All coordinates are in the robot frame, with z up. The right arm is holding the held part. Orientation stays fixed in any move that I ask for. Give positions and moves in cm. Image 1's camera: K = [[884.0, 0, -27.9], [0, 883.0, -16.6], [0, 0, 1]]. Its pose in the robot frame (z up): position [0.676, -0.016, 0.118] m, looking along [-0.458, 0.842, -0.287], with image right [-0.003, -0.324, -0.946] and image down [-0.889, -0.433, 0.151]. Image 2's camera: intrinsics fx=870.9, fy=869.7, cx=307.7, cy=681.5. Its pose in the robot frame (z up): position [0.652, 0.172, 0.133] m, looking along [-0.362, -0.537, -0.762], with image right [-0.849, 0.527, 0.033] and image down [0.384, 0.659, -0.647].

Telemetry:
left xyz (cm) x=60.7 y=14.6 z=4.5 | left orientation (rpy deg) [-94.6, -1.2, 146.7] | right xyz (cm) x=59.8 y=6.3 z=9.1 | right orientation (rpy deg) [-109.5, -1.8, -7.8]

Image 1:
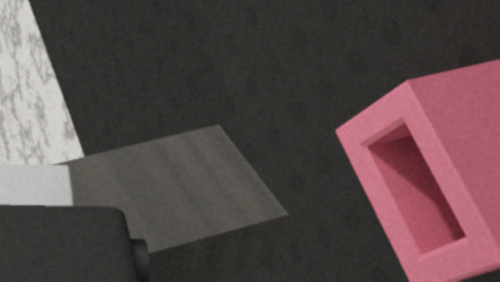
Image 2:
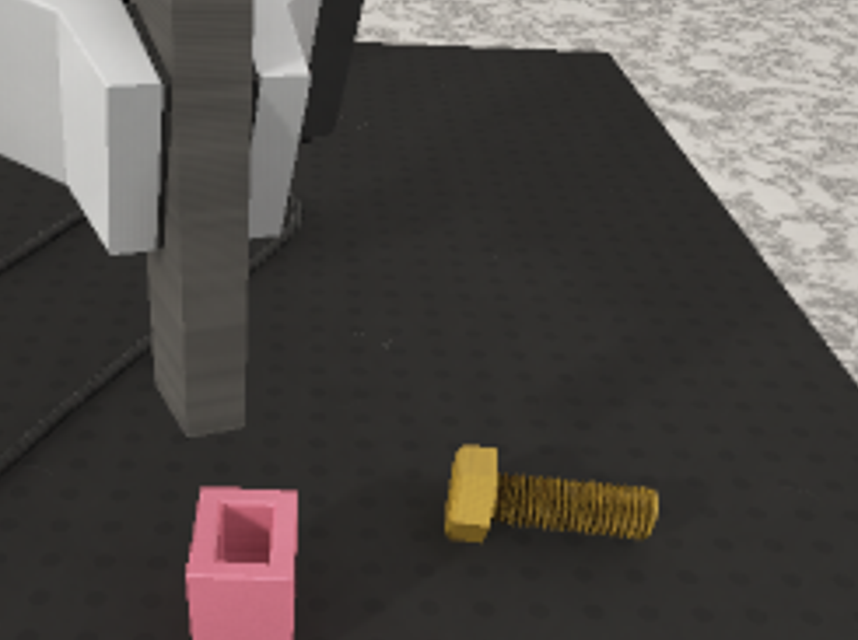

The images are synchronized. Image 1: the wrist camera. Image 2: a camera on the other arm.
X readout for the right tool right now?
59.8 cm

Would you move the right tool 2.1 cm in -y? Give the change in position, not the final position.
x=0.0 y=-2.1 z=0.0

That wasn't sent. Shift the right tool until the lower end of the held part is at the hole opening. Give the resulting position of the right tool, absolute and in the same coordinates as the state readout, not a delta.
x=59.0 y=6.3 z=6.2
